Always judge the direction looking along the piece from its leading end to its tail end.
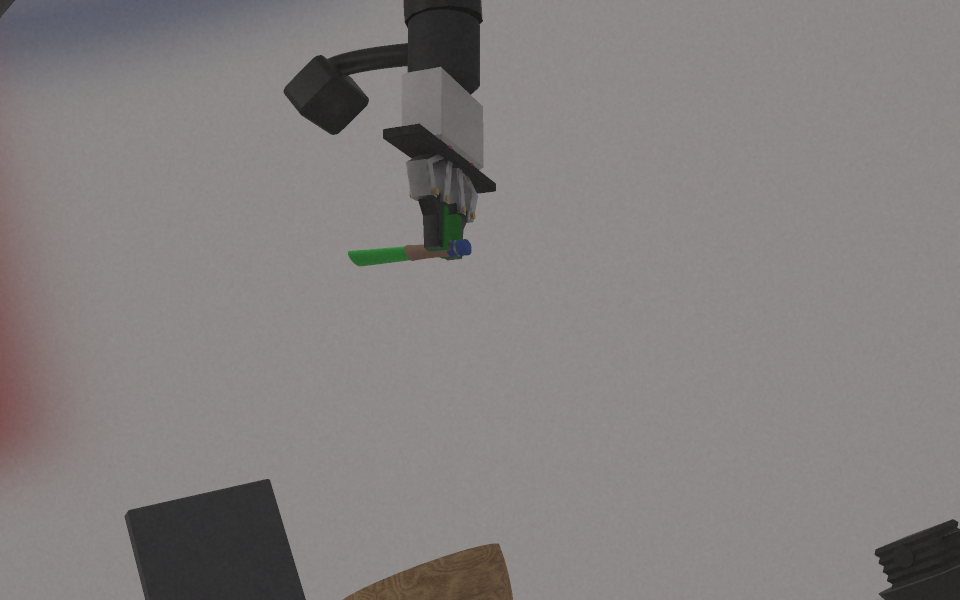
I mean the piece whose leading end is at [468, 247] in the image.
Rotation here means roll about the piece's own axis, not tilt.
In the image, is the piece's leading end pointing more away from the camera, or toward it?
toward
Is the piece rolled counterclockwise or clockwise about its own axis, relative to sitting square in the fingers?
clockwise
